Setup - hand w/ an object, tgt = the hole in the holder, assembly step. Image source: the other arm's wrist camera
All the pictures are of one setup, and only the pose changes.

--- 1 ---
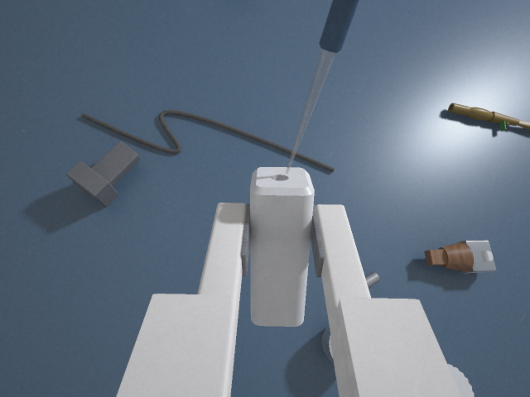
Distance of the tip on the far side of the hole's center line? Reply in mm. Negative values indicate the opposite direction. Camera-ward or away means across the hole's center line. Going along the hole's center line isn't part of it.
3.0

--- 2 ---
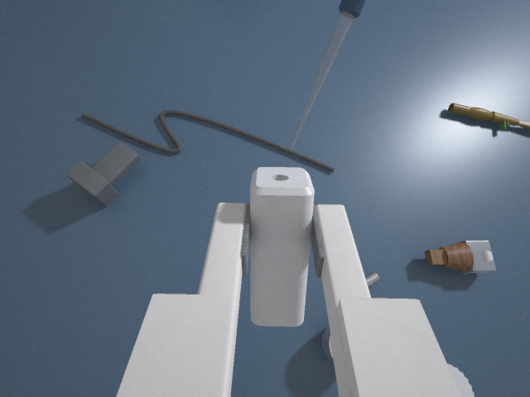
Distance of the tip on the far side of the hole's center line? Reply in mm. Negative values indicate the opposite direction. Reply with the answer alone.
-1.3

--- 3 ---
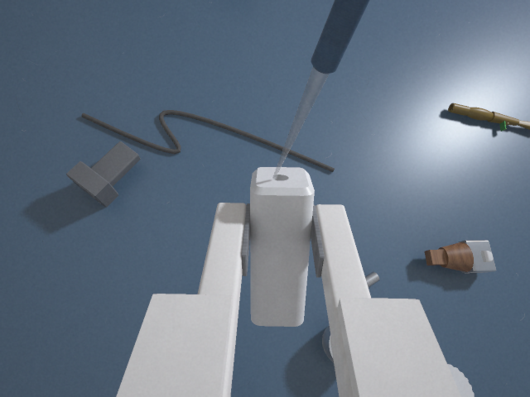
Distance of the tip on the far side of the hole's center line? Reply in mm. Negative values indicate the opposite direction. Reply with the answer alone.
-3.0

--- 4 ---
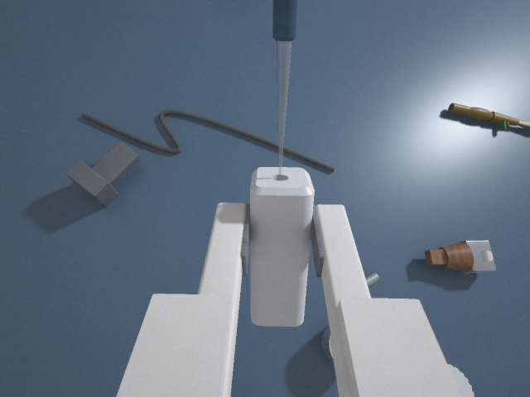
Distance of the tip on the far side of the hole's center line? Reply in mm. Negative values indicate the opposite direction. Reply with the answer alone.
-0.1
